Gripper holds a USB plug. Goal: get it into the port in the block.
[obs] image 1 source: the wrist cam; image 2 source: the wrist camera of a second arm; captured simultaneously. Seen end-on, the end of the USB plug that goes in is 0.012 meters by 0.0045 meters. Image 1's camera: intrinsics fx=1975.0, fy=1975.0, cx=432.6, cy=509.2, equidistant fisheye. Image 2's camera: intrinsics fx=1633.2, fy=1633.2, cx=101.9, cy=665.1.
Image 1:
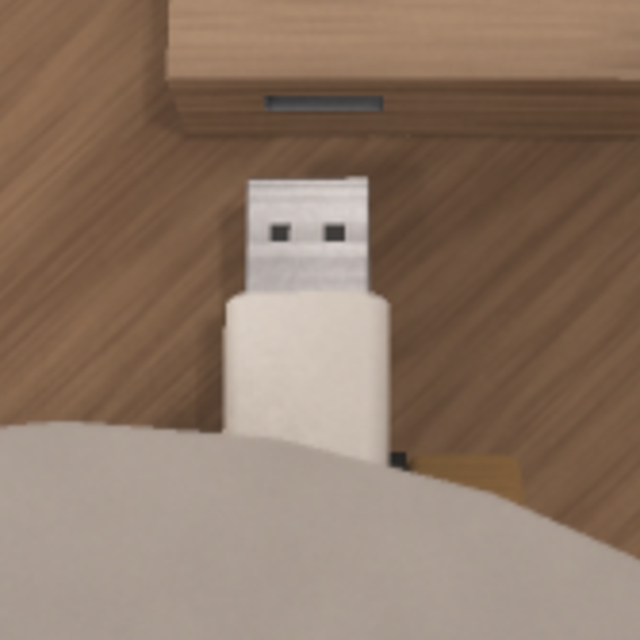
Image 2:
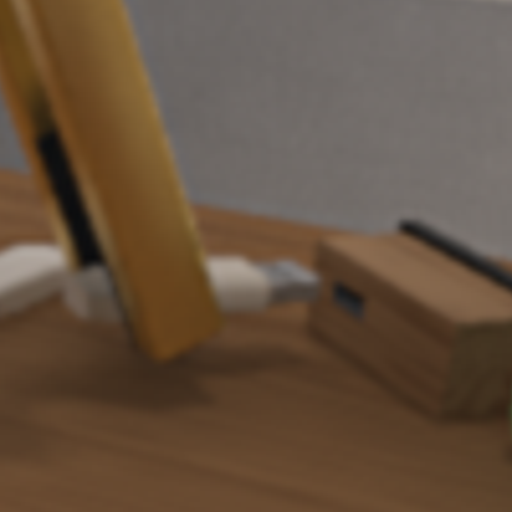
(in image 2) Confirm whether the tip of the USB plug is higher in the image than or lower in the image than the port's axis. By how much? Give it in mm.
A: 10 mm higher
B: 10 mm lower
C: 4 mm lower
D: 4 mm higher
D

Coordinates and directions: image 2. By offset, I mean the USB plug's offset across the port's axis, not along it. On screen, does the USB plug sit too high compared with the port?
Yes

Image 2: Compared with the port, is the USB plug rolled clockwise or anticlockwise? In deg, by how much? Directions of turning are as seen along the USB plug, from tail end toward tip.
0°

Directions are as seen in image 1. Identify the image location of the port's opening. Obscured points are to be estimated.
(324, 103)

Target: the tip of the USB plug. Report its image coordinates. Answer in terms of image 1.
(309, 183)

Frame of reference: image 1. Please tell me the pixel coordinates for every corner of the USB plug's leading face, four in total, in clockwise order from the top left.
(247, 177), (369, 176), (370, 189), (251, 190)

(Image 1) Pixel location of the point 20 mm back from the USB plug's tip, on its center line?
(306, 380)

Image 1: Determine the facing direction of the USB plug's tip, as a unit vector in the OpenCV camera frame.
[0.00, -0.99, 0.13]

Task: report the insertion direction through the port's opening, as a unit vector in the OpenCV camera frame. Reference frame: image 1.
[0.00, -0.99, 0.12]

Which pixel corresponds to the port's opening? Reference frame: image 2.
(348, 299)

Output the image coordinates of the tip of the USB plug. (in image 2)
(305, 281)

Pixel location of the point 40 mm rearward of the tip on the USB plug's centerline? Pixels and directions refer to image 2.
(121, 293)

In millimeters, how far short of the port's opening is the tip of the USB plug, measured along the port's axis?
10 mm

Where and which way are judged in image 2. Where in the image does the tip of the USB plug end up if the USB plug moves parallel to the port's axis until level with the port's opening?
(348, 277)

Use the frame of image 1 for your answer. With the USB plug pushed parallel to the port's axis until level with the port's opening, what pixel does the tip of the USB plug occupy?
(311, 90)

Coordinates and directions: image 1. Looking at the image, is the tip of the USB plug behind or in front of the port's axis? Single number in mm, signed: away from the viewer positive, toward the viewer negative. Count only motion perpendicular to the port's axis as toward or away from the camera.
-4

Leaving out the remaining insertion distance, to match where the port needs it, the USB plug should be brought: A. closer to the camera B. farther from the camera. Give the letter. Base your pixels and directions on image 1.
B
